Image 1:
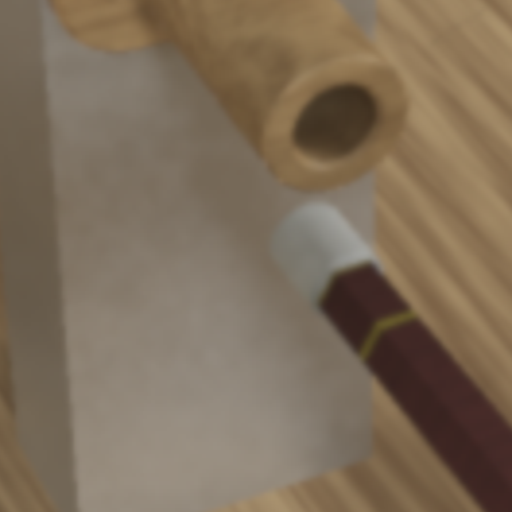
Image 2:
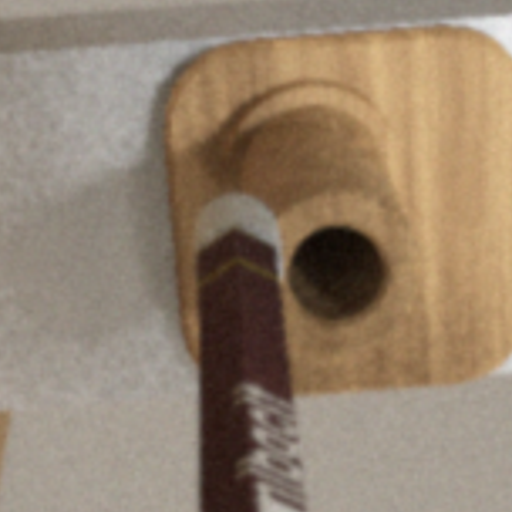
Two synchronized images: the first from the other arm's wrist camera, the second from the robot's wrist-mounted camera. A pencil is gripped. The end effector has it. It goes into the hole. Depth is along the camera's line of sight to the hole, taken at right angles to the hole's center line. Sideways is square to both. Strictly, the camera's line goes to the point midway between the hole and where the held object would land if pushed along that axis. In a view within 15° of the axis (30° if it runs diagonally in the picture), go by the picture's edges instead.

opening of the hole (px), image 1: (337, 126)
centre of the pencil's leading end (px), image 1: (301, 231)
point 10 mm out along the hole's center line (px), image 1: (380, 179)
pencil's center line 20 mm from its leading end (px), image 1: (393, 342)
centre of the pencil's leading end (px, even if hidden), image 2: (236, 233)
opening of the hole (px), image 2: (336, 274)
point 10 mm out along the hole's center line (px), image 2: (343, 304)
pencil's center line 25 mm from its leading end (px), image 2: (241, 322)
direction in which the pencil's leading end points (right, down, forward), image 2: [-0.04, -0.53, 0.85]
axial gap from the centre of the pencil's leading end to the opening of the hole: 3.1 mm
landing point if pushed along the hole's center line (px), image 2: (235, 225)
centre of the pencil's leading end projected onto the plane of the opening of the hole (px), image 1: (288, 214)
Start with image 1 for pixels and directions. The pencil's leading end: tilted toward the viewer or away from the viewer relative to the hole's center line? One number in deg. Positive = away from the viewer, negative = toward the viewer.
-2
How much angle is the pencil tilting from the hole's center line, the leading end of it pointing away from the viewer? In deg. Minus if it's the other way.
-2
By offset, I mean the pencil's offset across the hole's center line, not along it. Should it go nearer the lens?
Yes
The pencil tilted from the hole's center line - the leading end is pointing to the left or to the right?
left
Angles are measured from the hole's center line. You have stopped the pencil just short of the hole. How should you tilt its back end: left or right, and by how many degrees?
Left, 2°
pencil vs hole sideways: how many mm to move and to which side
9.6 mm, right
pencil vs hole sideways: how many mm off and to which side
9.6 mm, left
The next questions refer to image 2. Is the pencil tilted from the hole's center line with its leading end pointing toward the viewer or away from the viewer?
toward
